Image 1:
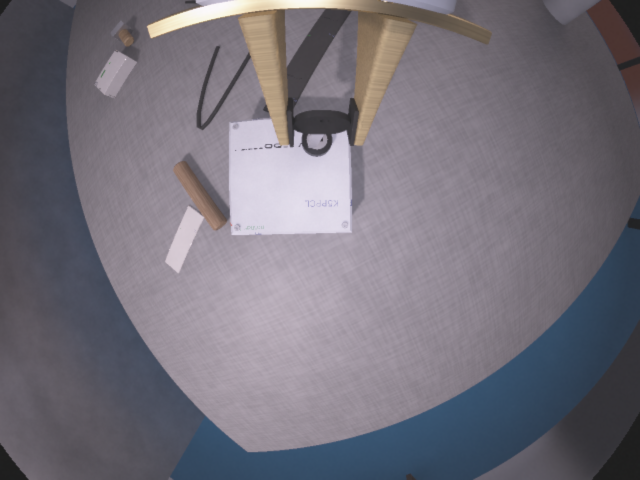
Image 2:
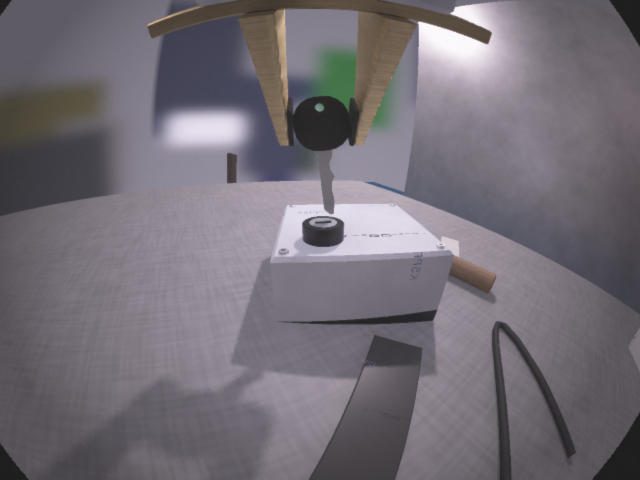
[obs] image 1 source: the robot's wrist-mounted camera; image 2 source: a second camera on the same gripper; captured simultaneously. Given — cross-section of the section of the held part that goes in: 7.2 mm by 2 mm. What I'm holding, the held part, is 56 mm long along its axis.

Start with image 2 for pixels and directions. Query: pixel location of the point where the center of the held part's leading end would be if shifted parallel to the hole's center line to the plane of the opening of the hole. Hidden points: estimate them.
(331, 218)
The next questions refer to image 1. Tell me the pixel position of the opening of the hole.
(317, 139)
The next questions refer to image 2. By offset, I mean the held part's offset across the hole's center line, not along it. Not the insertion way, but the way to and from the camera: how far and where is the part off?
6 mm too far from the camera
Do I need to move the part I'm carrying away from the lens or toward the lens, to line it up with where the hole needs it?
I need to move it toward the lens.
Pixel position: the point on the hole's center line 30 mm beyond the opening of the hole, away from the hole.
(323, 158)
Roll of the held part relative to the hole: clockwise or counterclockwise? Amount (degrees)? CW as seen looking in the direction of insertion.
0 degrees
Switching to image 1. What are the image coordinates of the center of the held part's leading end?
(310, 146)
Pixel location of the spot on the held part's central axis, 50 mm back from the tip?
(324, 118)
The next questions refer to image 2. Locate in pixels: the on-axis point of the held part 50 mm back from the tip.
(319, 109)
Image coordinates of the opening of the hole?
(323, 222)
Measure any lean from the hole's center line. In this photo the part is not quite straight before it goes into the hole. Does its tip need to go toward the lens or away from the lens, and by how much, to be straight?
Toward the lens, 2°
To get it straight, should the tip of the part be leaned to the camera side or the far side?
Lean it 2° to the camera side.
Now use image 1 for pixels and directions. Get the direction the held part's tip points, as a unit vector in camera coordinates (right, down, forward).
[-0.12, -0.11, 0.99]
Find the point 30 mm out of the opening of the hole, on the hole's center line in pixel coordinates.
(319, 125)
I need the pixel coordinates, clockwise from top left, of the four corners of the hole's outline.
(310, 137), (323, 137), (323, 141), (310, 141)
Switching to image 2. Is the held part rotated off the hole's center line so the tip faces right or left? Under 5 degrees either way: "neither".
right
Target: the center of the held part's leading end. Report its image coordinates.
(331, 213)
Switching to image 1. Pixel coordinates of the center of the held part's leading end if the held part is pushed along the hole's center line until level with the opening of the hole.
(309, 147)
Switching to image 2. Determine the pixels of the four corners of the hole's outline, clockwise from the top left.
(314, 221), (331, 221), (331, 223), (314, 223)
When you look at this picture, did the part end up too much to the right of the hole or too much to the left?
right
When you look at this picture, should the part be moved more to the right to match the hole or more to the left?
left
